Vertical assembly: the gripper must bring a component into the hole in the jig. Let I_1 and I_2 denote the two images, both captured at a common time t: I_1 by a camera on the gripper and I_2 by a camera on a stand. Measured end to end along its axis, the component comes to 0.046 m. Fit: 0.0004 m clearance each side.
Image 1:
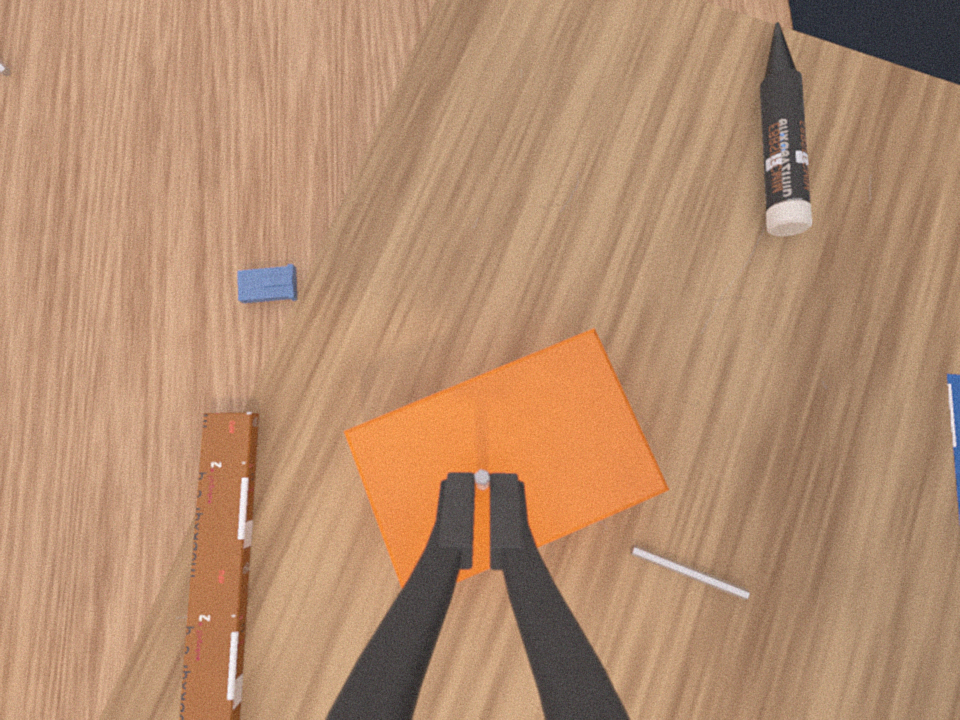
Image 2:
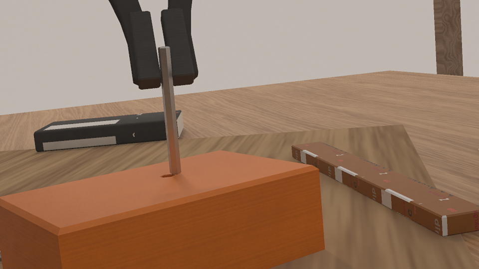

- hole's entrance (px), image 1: (492, 480)
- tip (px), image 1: (482, 484)
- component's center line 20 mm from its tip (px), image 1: (482, 481)
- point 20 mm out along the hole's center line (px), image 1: (493, 484)
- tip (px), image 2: (175, 173)
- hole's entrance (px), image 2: (167, 175)
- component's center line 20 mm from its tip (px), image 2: (170, 119)
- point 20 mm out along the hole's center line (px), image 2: (161, 121)
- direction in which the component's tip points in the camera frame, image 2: [0.07, 0.97, 0.25]
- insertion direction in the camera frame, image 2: [0.09, 0.98, 0.15]
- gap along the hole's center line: 0.3 mm
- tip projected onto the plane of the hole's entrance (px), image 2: (175, 173)
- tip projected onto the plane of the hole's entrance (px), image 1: (482, 484)

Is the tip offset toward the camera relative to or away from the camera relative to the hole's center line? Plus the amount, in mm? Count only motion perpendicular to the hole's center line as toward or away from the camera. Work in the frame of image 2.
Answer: 1.6 mm away

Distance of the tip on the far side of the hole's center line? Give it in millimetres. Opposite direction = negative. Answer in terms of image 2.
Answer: 1.6

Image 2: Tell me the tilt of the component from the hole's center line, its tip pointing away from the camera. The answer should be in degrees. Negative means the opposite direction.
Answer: 6

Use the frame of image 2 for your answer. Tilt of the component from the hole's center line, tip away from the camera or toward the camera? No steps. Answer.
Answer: away

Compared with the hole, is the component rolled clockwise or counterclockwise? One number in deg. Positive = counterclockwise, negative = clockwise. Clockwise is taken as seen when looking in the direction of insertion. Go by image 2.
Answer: -10
